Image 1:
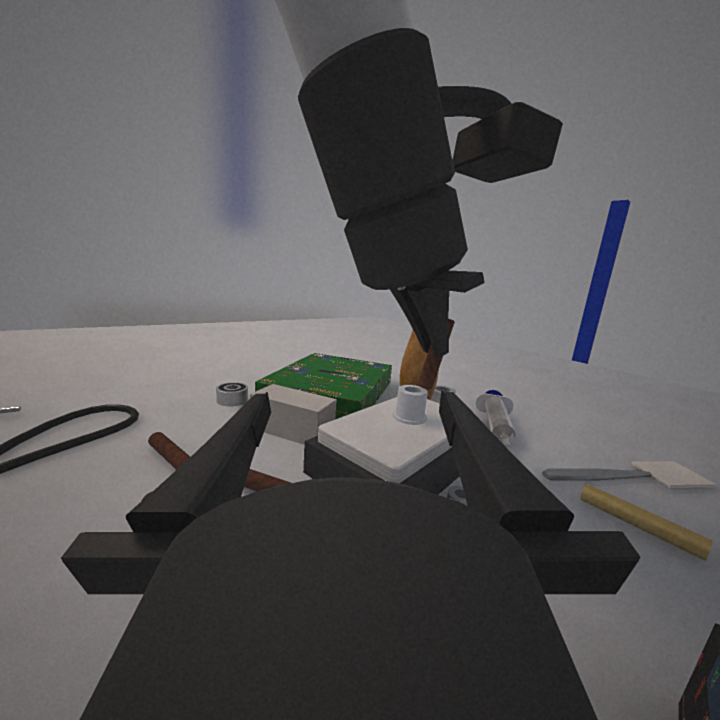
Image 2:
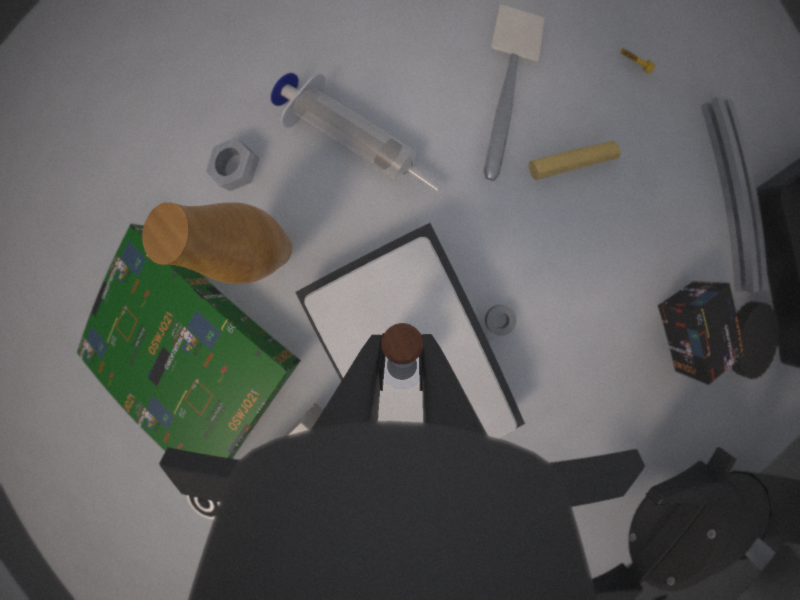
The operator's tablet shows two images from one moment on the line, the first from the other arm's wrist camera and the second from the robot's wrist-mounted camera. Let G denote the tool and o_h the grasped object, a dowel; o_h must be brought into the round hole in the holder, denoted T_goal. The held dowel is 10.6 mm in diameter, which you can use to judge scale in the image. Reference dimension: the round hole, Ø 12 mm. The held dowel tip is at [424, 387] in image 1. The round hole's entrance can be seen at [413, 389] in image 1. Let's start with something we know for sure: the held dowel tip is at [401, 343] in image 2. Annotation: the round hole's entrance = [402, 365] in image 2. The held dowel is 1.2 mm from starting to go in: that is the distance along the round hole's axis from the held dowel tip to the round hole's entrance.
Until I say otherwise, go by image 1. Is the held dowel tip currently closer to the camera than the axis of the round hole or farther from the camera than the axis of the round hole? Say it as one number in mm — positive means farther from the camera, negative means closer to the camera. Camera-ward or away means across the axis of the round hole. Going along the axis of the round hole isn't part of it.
5.3

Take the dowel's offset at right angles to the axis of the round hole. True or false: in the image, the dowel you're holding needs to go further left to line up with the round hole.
True

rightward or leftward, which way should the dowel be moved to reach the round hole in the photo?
leftward

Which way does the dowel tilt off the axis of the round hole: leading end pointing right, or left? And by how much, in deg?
10 deg left

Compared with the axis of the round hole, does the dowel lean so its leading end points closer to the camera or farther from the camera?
Closer

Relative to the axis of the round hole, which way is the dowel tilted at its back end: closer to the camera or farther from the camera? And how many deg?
4 deg farther
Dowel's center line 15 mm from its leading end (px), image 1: [431, 367]
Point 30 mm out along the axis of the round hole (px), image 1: [418, 347]
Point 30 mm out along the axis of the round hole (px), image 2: [399, 389]
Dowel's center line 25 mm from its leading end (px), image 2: [401, 343]
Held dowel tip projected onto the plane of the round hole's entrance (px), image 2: [401, 342]
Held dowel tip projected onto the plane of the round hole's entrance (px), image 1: [424, 388]

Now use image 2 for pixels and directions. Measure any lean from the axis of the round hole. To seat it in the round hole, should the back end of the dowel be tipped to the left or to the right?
left

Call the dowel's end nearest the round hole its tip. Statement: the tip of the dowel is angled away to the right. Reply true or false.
false

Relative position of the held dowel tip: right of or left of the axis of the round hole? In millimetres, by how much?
0.3 mm left
